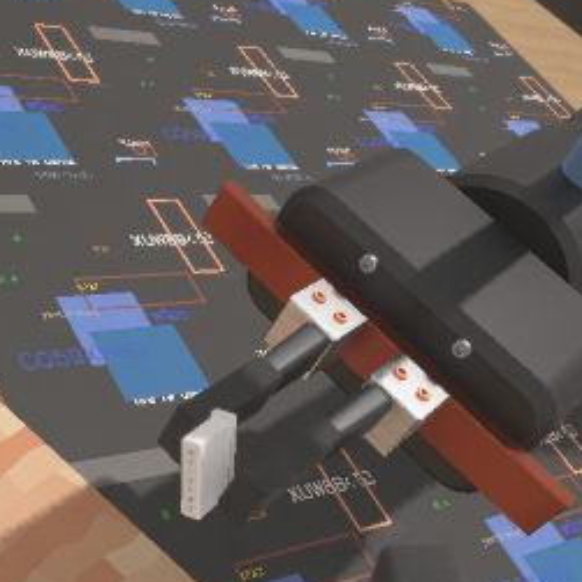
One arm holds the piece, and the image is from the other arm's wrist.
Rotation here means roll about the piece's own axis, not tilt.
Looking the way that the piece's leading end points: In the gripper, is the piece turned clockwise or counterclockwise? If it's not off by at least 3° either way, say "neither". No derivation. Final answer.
clockwise
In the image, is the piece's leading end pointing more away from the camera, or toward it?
toward
